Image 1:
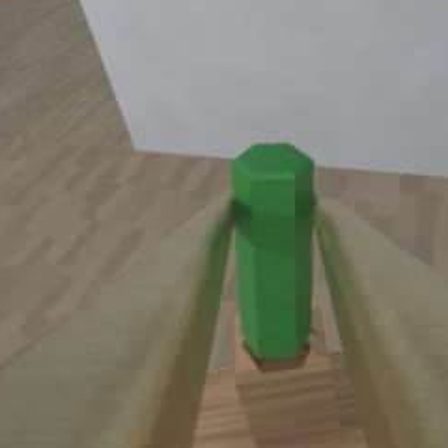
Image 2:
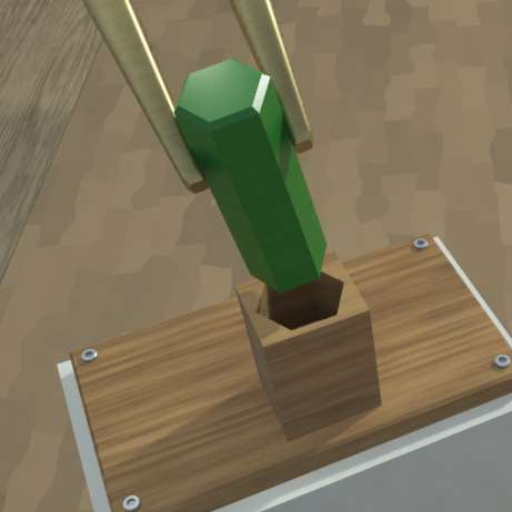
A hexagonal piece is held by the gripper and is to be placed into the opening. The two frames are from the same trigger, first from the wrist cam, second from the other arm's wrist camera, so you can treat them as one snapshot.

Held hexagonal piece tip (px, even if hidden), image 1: (276, 335)
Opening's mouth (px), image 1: (279, 339)
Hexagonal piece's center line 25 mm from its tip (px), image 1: (274, 264)
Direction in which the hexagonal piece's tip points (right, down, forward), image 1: [0.02, 0.91, 0.41]
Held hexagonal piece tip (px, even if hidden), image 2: (290, 262)
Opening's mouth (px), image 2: (300, 297)
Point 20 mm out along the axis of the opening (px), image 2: (288, 236)
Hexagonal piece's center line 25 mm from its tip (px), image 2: (263, 196)
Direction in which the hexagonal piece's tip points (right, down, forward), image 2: [0.10, 0.53, 0.84]
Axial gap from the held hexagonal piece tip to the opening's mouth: 8 mm
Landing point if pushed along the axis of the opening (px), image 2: (295, 286)
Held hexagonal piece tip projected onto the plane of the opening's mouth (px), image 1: (280, 352)
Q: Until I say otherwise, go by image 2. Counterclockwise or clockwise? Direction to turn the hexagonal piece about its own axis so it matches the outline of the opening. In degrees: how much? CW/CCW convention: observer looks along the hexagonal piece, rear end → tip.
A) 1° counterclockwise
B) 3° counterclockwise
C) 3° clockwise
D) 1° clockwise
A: B
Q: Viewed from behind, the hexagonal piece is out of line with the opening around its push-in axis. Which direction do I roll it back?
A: Counterclockwise
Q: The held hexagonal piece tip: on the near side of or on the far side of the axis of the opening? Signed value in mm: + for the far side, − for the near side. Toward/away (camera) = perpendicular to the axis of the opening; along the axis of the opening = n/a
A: 4
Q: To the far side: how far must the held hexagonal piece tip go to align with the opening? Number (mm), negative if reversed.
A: -4
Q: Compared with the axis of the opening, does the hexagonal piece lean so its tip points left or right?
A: Right
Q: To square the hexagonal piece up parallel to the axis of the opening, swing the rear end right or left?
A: Right
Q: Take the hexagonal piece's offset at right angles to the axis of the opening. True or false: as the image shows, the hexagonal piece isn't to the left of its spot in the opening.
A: False
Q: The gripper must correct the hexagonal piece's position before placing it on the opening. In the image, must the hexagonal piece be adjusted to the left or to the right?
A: To the right
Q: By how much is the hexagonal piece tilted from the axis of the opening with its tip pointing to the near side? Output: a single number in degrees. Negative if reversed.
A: -10
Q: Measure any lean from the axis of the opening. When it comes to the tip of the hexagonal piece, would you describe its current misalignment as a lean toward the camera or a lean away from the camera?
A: Away
